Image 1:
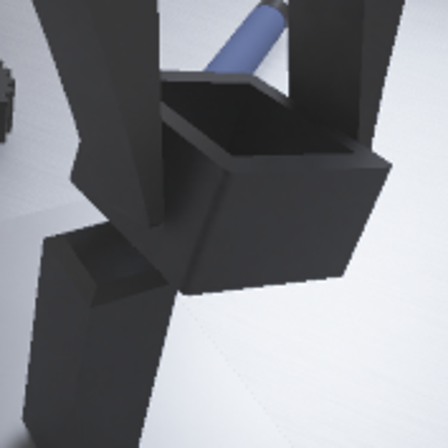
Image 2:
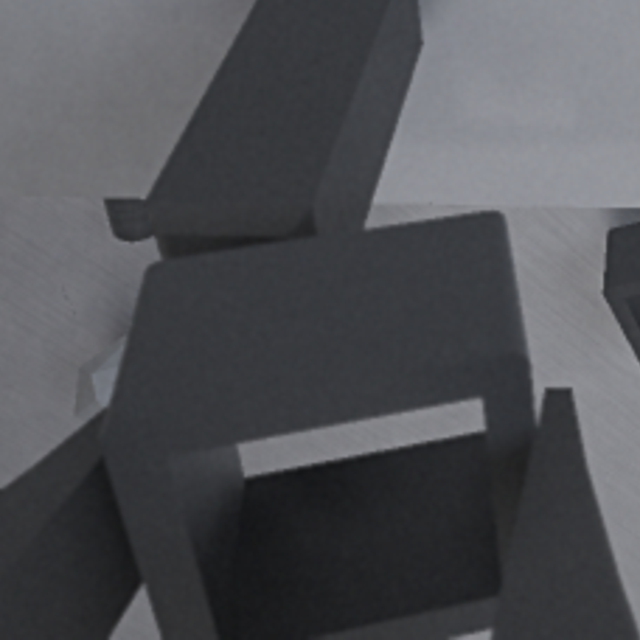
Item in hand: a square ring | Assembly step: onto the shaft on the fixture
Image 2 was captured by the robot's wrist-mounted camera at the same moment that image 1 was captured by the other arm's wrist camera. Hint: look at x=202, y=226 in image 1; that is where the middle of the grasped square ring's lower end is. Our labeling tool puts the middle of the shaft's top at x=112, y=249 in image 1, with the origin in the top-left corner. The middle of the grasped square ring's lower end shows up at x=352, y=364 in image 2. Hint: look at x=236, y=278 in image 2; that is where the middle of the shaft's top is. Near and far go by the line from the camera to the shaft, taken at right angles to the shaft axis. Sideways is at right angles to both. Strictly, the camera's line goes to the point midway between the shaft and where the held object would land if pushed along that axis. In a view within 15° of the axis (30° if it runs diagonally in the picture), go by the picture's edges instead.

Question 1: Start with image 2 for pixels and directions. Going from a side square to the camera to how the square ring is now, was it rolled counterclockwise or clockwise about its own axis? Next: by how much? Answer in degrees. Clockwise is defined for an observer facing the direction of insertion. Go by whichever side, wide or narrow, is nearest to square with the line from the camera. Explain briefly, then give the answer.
Across its leading end, its midline runs from x=176, y=396 to x=517, y=335
Square to the camera, that would run from x=173, y=377 to x=517, y=353
So it's rolled about 8° counterclockwise
Answer: counterclockwise, 8 degrees
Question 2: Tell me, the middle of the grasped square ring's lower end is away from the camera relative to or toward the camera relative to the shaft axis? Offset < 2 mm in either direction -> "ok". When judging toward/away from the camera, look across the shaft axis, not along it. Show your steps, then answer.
Image 2: leading end at x=352, y=364, shaft at x=236, y=278
Image 1: leading end at x=202, y=226, shaft at x=112, y=249
Let g be the gap along the axis, d the offset away from image 2's camera, and s the offset to the right in image 2
s ≈ 12.5 mm
In image 2 it looks 4.0 mm out along the axis: 0.78 g + 0.63 d - 0.04 s = 4.0
In image 1 it looks 5.8 mm out along the axis: 0.73 g - 0.66 d + 0.17 s = 5.8
Solving: g = 5.4 mm, d = 0.4 mm
Answer: ok
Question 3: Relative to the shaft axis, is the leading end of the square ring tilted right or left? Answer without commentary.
left
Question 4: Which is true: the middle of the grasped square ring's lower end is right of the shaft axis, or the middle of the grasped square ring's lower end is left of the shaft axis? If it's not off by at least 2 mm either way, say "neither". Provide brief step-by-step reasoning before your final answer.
Leading end at x=352, y=364, shaft at x=236, y=278
Gap along the axis ≈ 5.4 mm
Pushed straight on, it lands at x=366, y=318
Its miss has a component of 136.0 px right
Scale that way ≈ 10.84 px/mm
Offset = 136.0 / 10.84 = 12.5 mm
Answer: right
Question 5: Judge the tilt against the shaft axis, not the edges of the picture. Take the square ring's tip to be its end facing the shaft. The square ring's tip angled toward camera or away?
away
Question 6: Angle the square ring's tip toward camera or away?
toward
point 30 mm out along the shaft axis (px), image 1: x=142, y=82
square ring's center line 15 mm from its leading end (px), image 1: x=235, y=135
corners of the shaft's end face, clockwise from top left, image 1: x=61, y=233, x=126, y=216, x=164, y=265, x=97, y=285
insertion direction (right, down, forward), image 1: [-0.07, 0.79, 0.60]
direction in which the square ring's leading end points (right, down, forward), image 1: [-0.23, 0.89, 0.41]
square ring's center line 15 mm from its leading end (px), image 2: x=349, y=499
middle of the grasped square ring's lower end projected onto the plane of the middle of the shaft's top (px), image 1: x=195, y=253
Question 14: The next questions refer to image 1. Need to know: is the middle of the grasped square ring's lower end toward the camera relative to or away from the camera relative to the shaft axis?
away
